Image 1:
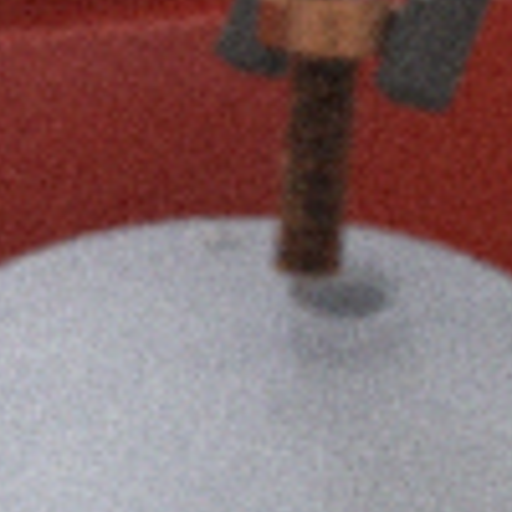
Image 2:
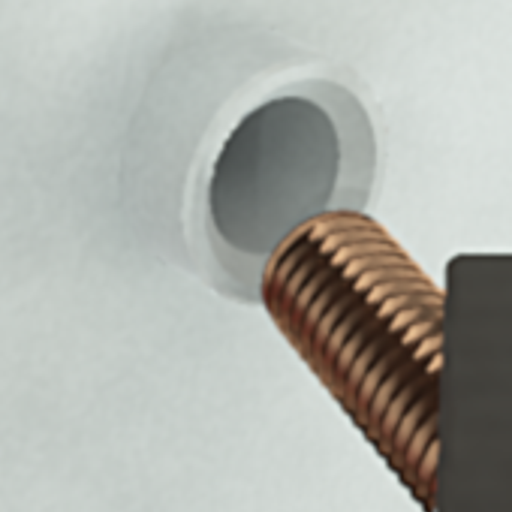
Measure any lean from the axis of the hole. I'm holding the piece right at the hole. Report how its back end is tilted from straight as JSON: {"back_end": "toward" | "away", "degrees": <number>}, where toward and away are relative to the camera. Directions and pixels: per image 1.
{"back_end": "away", "degrees": 14}

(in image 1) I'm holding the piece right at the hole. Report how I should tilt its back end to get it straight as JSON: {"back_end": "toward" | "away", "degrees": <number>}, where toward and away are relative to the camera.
{"back_end": "toward", "degrees": 14}

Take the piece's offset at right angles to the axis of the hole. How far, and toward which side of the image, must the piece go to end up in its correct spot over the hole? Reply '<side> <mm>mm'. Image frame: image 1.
right 5.5mm

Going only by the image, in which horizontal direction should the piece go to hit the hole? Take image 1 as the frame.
Rightward

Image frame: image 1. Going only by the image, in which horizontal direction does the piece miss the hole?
Leftward

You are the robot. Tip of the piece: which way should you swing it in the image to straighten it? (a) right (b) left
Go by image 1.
a

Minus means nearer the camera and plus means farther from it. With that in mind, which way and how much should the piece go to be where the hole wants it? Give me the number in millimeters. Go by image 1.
-3.2 mm
